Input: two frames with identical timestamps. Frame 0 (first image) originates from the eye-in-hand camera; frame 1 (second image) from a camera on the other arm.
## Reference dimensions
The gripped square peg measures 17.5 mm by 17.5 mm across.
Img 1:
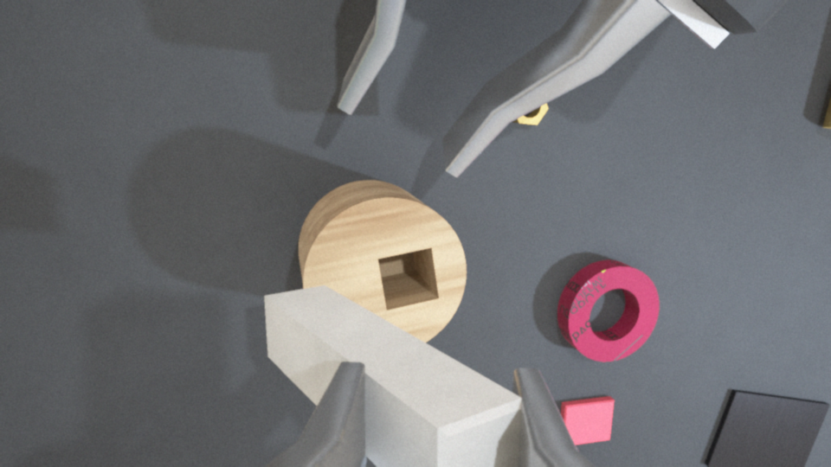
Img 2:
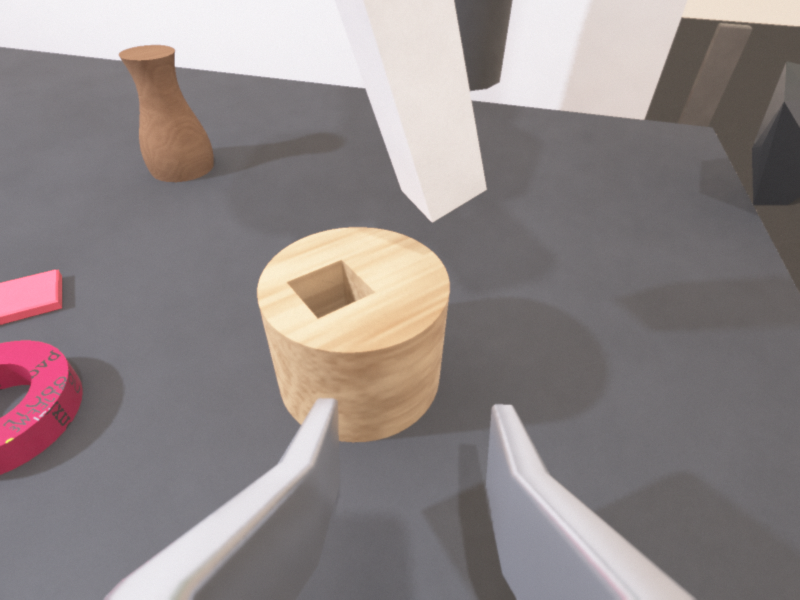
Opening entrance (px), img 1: (409, 279)
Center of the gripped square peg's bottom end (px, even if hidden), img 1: (295, 319)
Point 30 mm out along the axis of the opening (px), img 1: (433, 311)
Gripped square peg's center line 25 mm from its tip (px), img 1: (333, 348)
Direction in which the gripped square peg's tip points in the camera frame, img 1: [-0.56, -0.18, 0.81]
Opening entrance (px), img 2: (330, 287)
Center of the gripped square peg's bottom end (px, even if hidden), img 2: (443, 193)
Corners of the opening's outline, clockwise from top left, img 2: (286, 282), (341, 259), (375, 292), (317, 319)
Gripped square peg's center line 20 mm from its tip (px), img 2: (427, 133)
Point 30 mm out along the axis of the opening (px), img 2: (320, 190)
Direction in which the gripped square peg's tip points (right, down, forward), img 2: [0.27, 0.57, 0.77]
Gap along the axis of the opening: 18 mm
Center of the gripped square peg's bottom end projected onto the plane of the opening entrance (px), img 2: (438, 245)
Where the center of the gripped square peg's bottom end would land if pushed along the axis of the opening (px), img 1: (293, 297)
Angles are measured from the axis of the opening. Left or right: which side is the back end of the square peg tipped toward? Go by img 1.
Right
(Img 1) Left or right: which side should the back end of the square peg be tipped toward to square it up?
Left
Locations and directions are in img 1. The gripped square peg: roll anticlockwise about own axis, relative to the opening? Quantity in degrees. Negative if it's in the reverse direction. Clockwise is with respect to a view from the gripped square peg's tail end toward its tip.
-9
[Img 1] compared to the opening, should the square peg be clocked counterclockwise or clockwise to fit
counterclockwise
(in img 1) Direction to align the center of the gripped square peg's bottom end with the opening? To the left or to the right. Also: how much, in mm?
36 mm right
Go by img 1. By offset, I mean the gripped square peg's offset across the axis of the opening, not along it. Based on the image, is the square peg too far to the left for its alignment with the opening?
Yes
